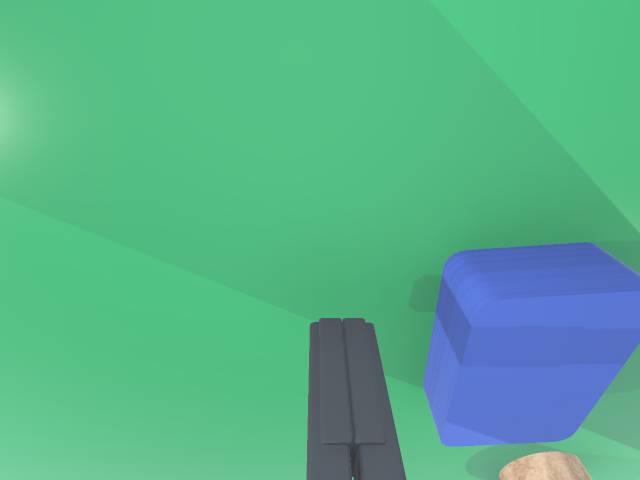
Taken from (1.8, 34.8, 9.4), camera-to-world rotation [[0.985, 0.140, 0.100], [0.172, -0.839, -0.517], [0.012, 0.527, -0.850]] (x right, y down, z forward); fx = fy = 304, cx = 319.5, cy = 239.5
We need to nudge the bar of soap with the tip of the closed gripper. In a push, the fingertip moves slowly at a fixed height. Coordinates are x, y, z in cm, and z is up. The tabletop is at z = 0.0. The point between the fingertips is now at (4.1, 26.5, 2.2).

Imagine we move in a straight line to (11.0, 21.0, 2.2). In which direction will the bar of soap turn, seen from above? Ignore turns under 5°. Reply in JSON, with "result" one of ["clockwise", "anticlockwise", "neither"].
{"result": "anticlockwise"}

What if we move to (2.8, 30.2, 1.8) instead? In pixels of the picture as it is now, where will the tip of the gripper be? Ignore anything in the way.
(323, 237)
